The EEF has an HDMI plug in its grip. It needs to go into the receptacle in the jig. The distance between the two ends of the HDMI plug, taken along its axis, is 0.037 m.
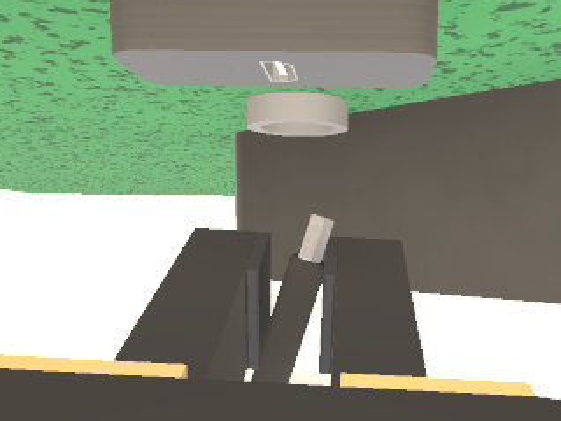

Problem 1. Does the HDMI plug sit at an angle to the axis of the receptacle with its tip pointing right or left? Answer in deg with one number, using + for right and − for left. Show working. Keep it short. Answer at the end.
Tip at (323, 217)
30 mm back along its center line: (279, 353)
If it were straight, that would be at (323, 360)
The difference has a component of 43.4 px left
At about 4.71 px/mm, that's 43.4 / 4.71 = 9.2 mm
Its rear end leans asin(9.2 / 30) = 18° that way, so its tip points right
So: 18

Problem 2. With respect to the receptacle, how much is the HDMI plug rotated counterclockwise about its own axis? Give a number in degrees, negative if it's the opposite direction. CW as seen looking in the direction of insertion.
-2

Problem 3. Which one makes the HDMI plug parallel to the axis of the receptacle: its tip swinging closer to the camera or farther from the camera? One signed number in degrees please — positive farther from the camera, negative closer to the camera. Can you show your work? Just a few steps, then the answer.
If it were straight, the HDMI plug would be seen about 89° from end-on
It's seen about 90° from end-on
Its rear end leans 90 - 89 = 1° farther from the camera, so its tip points closer to the camera
So: 1
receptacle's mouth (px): (280, 72)
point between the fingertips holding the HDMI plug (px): (297, 280)
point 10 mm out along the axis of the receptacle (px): (280, 126)
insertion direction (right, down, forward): [0.01, -0.99, -0.15]
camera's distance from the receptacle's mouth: 13.2 cm
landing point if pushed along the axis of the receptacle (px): (324, 78)
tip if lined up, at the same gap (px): (281, 216)
